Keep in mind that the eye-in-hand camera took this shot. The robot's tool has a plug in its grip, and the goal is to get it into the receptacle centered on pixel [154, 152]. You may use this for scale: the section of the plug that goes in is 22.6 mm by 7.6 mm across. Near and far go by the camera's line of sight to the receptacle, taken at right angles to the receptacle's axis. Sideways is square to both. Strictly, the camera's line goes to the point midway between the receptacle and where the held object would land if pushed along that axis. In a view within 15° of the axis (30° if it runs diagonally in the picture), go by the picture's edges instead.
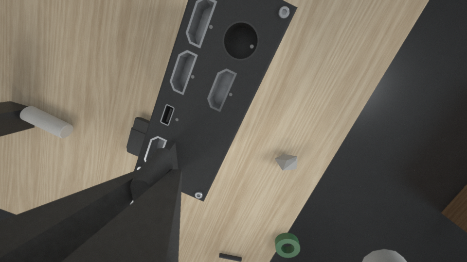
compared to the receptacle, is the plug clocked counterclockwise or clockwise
counterclockwise
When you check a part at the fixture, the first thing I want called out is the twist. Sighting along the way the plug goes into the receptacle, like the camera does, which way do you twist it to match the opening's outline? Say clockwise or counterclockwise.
clockwise
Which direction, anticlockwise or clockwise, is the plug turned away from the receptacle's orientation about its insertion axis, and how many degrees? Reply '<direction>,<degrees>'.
anticlockwise,24
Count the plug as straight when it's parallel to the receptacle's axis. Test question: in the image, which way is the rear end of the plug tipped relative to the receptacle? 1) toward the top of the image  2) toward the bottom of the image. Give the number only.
2
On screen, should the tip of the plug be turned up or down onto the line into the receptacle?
down
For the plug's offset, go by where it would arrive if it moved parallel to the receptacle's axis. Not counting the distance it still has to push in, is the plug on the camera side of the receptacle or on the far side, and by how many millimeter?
On the camera side, 7.6 mm.
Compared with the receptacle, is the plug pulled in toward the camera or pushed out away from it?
Pulled in
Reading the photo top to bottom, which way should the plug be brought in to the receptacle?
Toward the top
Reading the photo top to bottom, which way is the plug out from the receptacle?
Toward the bottom
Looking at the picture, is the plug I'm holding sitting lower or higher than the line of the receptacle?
lower
